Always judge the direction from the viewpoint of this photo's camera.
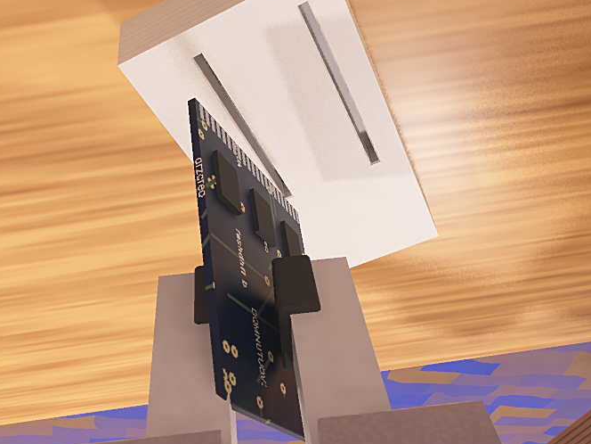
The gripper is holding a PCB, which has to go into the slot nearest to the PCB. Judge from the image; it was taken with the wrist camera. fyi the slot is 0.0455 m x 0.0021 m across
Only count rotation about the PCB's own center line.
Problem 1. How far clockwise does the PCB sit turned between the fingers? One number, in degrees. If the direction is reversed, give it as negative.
-25.5

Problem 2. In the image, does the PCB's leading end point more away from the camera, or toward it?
away
